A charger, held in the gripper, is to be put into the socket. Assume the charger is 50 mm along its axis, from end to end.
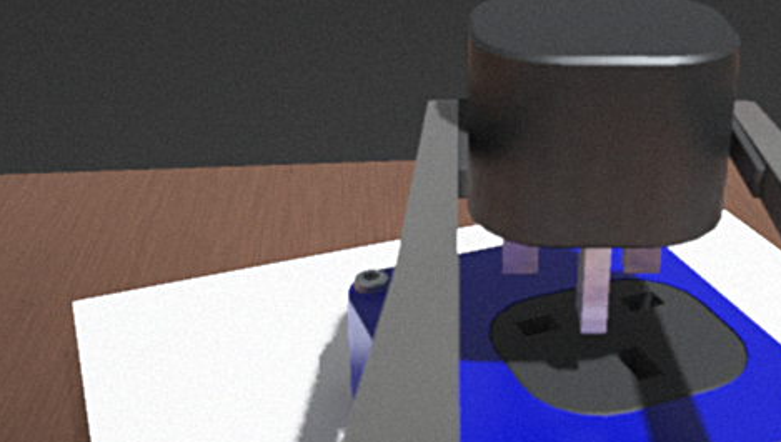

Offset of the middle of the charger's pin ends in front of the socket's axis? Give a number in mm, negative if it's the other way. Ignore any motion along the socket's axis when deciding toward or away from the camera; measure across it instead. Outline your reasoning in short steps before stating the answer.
Leading end at [585, 297], socket at [616, 339]
Gap along the axis ≈ 10.0 mm
Pushed straight in, it lands at [582, 346]
Its miss has a component of 9.3 px toward the viewer
Scale that way ≈ 3.18 px/mm
Offset = 9.3 / 3.18 = 2.9 mm
Final answer: 2.9
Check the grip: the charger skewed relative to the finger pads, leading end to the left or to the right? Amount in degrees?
0°
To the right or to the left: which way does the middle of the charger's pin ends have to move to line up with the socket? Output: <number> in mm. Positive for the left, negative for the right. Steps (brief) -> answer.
Leading end at [585, 297], socket at [616, 339]
Gap along the axis ≈ 10.0 mm
Pushed straight in, it lands at [582, 346]
Its miss has a component of 33.4 px to the left
Scale that way ≈ 5.66 px/mm
Offset = 33.4 / 5.66 = 5.9 mm
Final answer: -5.9
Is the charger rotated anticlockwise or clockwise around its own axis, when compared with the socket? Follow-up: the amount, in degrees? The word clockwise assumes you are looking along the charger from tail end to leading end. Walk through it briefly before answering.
Across its leading end, its midline runs from [504, 297] to [666, 297]
Matched to the socket, that would run from [511, 314] to [655, 281]
So it's rolled about 22° clockwise
Final answer: clockwise, 22°
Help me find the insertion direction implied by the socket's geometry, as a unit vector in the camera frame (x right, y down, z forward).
[-0.01, 0.93, 0.38]
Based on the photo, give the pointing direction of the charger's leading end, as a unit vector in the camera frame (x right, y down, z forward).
[-0.01, 0.93, 0.38]
